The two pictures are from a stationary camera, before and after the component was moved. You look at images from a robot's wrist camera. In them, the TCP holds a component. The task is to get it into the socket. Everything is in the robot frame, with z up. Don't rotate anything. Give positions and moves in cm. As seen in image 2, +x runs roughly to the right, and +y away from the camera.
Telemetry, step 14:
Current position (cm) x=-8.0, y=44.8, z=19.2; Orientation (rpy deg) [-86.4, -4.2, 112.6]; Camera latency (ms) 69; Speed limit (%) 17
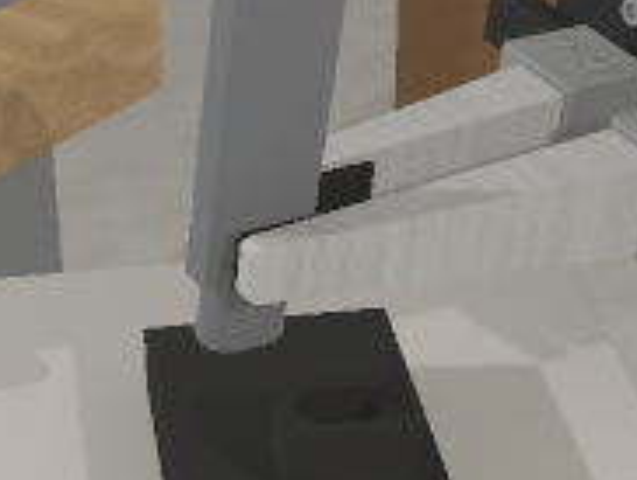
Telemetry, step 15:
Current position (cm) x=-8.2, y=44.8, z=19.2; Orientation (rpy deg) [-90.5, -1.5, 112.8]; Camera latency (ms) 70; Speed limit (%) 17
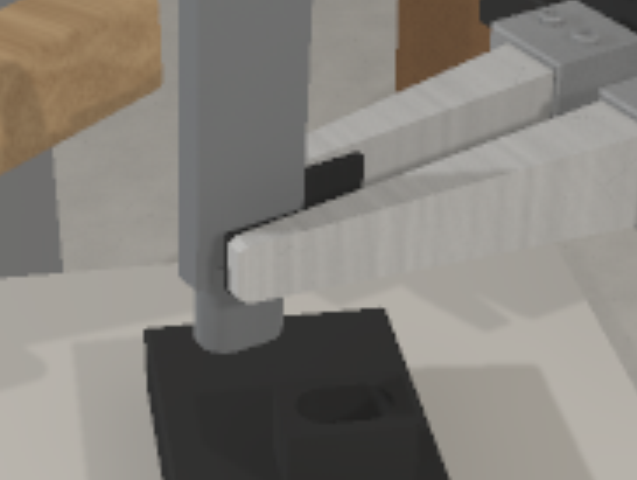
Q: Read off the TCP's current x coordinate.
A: -8.2
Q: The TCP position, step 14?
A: x=-8.0, y=44.8, z=19.2
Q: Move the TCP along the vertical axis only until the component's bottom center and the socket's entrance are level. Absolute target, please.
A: x=-8.2, y=44.8, z=18.1
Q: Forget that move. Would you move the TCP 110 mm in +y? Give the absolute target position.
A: x=-8.2, y=55.8, z=19.2
